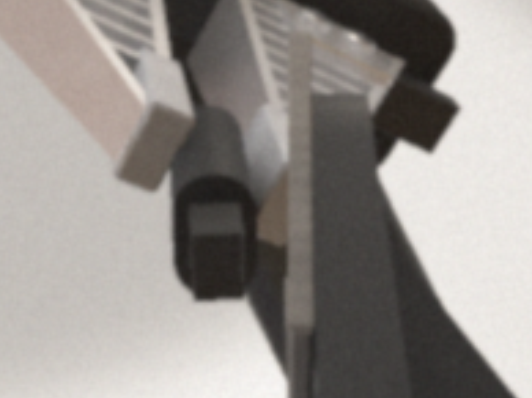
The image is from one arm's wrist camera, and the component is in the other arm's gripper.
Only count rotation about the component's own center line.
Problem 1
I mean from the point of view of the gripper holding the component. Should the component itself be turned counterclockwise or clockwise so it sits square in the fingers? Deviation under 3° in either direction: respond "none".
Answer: counterclockwise
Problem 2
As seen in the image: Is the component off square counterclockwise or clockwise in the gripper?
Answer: counterclockwise
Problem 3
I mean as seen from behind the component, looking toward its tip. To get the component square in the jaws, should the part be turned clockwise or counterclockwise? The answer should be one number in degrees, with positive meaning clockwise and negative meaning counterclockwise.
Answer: -29
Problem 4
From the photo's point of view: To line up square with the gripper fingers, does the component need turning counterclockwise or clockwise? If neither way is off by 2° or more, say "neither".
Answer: clockwise
